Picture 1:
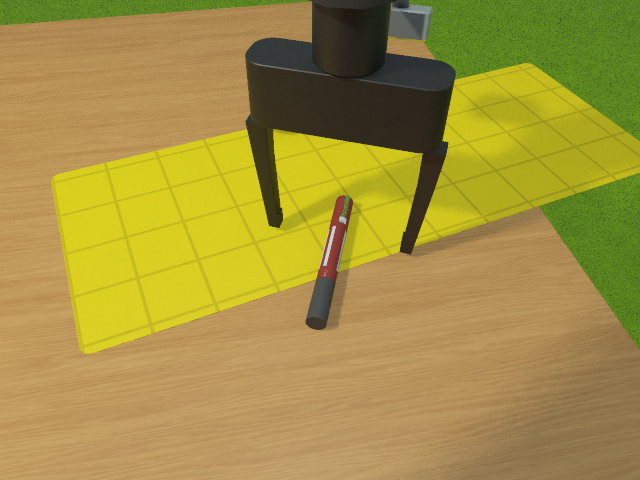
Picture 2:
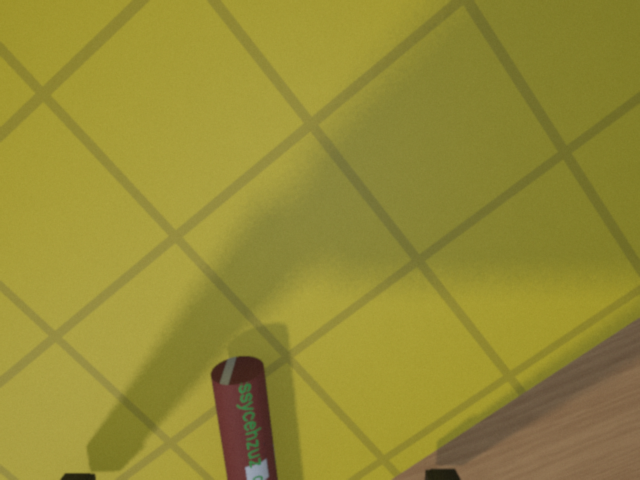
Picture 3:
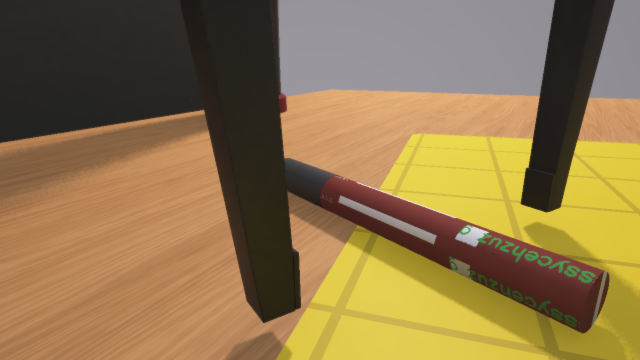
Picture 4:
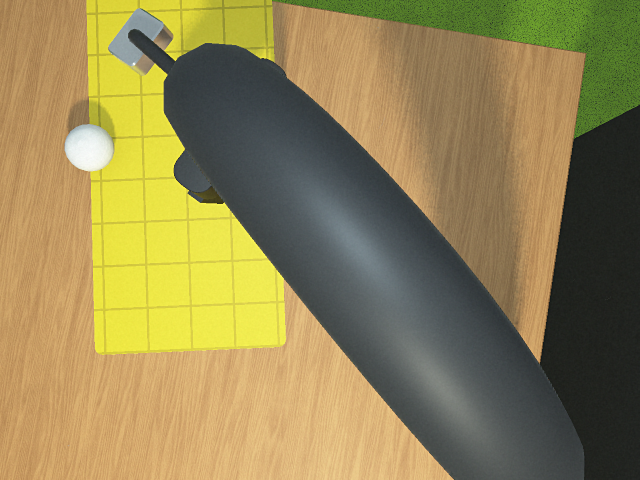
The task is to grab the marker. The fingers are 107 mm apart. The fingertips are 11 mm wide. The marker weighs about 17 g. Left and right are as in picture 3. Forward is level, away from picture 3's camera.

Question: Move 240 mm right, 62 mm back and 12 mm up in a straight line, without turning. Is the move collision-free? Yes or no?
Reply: No
